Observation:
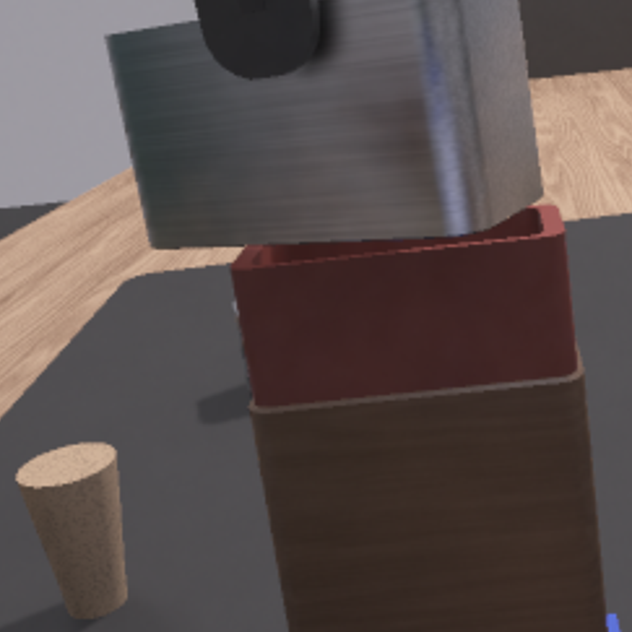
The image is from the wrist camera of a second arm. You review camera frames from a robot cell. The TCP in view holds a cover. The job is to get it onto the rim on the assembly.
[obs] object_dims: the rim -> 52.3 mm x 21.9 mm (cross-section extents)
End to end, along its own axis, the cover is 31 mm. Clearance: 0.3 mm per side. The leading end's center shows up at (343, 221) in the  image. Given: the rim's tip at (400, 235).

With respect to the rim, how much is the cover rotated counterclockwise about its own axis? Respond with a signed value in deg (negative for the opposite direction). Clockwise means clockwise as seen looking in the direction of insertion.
-25
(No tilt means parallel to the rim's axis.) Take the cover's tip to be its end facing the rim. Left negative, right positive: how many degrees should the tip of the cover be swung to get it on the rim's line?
-2°
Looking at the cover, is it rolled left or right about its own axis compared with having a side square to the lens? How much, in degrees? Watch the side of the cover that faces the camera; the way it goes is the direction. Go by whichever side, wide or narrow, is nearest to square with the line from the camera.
34° left
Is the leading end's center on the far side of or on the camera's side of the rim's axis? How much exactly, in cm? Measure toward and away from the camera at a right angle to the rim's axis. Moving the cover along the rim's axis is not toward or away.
1.48 cm to the camera's side
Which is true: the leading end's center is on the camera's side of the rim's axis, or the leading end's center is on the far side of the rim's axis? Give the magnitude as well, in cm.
1.48 cm to the camera's side
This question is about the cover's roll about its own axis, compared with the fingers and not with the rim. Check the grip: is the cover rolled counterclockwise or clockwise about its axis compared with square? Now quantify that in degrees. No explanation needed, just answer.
20° clockwise
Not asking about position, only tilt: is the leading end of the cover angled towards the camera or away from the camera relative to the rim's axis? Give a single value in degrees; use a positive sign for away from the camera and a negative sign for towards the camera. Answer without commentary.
-2
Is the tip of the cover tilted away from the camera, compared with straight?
No
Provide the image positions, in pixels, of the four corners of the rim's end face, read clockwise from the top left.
(254, 235), (556, 202), (566, 234), (225, 271)
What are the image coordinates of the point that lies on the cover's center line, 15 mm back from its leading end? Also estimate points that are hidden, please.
(325, 119)
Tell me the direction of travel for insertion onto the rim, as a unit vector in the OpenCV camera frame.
[0.11, 0.96, 0.25]
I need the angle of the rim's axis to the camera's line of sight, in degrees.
76
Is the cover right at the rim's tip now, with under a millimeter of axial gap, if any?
no
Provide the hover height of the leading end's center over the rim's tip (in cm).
0.68
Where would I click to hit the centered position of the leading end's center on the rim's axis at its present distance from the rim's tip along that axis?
(394, 194)
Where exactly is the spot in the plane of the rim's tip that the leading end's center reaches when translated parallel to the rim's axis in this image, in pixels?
(349, 266)
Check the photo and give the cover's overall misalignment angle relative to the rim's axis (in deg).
3
